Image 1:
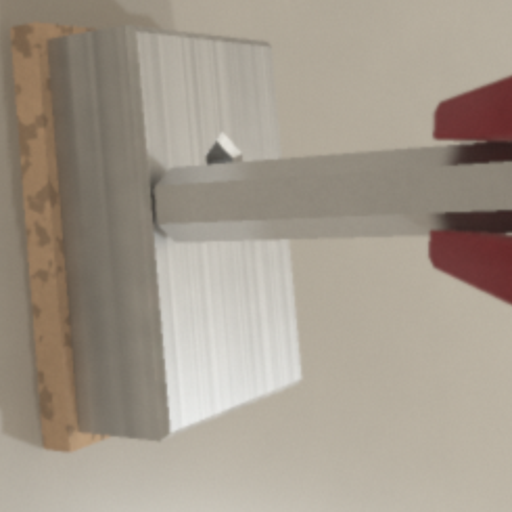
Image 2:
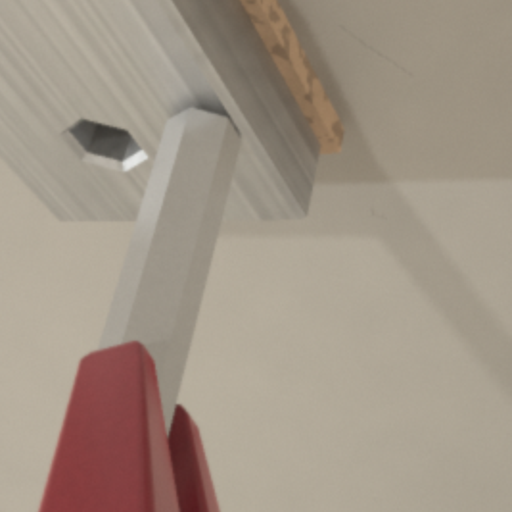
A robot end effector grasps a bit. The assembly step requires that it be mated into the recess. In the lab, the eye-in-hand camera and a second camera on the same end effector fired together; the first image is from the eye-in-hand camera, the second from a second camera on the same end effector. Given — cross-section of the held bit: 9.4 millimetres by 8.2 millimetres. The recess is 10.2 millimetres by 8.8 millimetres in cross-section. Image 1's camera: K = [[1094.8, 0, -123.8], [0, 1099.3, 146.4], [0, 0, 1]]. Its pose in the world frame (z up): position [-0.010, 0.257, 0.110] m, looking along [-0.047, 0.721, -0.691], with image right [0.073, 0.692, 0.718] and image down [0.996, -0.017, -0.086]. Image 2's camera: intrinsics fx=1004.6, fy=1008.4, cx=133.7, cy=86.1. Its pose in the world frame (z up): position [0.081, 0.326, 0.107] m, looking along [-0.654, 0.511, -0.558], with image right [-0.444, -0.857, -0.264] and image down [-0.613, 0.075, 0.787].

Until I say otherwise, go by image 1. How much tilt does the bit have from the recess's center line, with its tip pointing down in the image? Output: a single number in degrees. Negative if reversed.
0
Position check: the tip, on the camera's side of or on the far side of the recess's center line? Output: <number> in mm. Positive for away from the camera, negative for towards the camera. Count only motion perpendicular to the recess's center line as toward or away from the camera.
-16.4
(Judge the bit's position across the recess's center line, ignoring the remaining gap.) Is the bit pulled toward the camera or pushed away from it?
pulled
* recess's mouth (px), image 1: x=226, y=176
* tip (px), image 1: x=169, y=205
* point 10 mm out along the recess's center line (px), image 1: x=297, y=171
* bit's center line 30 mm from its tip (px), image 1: x=421, y=191
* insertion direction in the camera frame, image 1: [-0.72, 0.09, 0.69]
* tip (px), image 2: x=205, y=126
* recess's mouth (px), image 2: x=103, y=146
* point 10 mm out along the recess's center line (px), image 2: x=81, y=210
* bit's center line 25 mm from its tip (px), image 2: x=153, y=314
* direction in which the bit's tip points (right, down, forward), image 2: [0.26, -0.79, 0.56]
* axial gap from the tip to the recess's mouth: 0.1 mm
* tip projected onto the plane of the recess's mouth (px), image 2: x=205, y=125
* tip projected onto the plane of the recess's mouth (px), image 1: x=168, y=205
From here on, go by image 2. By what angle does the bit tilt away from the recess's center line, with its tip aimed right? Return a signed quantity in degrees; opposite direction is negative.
0
